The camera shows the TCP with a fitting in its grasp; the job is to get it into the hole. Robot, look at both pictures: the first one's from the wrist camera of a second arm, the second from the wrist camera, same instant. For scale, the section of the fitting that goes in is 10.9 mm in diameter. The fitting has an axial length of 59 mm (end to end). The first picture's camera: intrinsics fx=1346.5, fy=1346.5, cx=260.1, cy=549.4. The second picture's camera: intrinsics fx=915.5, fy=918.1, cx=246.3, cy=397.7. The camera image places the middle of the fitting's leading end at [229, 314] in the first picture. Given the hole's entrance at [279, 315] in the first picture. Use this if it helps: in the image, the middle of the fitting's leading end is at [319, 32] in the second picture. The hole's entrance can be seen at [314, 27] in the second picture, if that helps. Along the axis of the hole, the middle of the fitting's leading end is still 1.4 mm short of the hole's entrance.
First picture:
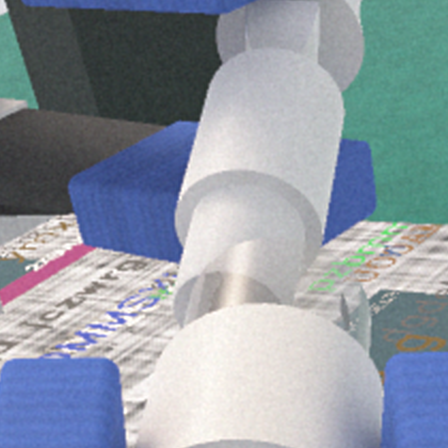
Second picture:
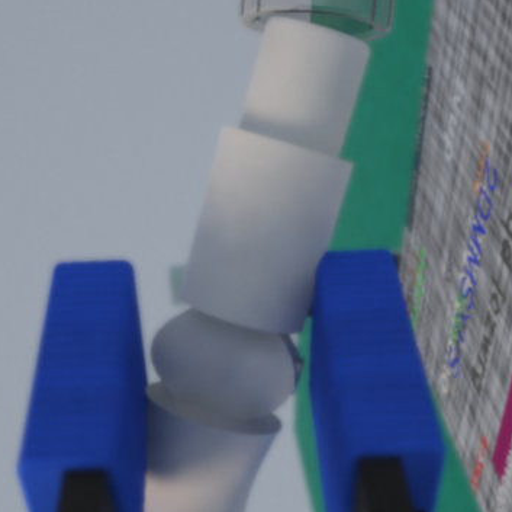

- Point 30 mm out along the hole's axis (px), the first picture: [302, 157]
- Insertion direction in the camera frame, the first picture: [-0.09, 0.68, -0.73]
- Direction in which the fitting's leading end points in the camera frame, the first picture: [-0.15, 0.81, -0.57]
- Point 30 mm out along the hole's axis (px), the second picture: [288, 309]
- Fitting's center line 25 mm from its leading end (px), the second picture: [252, 269]
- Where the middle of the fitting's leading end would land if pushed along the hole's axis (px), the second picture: [321, 18]
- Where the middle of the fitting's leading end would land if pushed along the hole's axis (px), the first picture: [227, 323]
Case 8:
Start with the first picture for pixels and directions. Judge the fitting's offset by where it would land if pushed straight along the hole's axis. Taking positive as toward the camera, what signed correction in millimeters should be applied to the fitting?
+1.7 mm
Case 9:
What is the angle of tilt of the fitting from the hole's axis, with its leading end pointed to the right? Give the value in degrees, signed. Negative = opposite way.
-2
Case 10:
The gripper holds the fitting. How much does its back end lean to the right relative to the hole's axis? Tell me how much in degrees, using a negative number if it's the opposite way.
2
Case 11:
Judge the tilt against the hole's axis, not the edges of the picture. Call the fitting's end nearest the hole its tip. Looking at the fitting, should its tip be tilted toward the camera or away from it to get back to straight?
toward
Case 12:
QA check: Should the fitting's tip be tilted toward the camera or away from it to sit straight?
The tip should be tilted 12° toward the camera.
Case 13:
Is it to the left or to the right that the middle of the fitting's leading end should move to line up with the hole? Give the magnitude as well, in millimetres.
4.5 mm right
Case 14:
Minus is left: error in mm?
-4.5 mm
